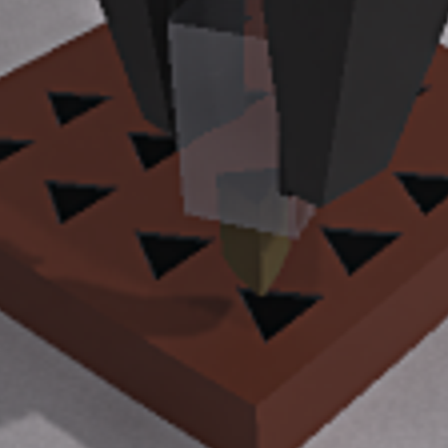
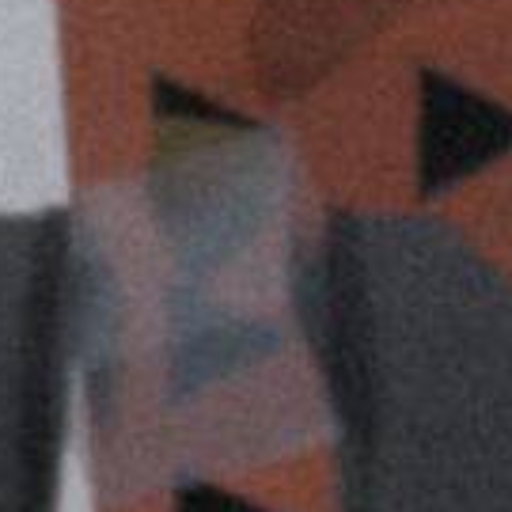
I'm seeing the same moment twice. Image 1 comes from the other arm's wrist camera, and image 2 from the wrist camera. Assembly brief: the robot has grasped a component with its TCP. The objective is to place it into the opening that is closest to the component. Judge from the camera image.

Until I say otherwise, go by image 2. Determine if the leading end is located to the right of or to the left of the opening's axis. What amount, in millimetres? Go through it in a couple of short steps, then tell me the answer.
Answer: Leading end at (210, 144), opening at (200, 139)
Gap along the axis ≈ 4.3 mm
Pushed straight in, it lands at (212, 118)
Its miss has a component of 10.8 px to the right
Scale that way ≈ 15.62 px/mm
Offset = 10.8 / 15.62 = 0.7 mm
Answer: 0.7 mm right
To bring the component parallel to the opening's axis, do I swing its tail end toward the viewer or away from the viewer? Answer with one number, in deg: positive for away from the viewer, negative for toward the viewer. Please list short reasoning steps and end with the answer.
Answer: If it were straight, the component would be seen about 23° from end-on
It's seen about 23° from end-on
Its tail end leans 23 - 23 = 0°
Answer: 0
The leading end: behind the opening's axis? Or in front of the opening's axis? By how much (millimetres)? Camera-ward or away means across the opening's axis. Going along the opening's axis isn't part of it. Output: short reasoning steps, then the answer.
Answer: Image 2: leading end at (210, 144), opening at (200, 139)
Image 1: leading end at (259, 282), opening at (275, 308)
Let g be the gap along the axis, d the offset away from image 2's camera, and s the offset to the right in image 2
s ≈ 0.7 mm
In image 2 it looks 0.2 mm out along the axis: 0.38 g + 0.92 d - 0.01 s = 0.2
In image 1 it looks 3.0 mm out along the axis: 0.76 g + 0.42 d + 0.5 s = 3.0
Solving: g = 4.4 mm, d = -1.6 mm
Answer: 1.6 mm in front
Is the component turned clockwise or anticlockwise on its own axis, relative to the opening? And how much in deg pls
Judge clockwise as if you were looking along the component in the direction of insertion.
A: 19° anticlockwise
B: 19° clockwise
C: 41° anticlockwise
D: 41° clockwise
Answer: A
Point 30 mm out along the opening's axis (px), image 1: (263, 78)
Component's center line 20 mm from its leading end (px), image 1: (250, 129)
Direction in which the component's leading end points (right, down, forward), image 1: [0.03, 0.87, 0.49]
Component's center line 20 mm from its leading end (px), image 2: (200, 287)
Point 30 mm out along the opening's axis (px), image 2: (181, 362)
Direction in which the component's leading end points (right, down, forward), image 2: [0.03, -0.45, 0.89]
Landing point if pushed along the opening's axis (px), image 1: (261, 311)
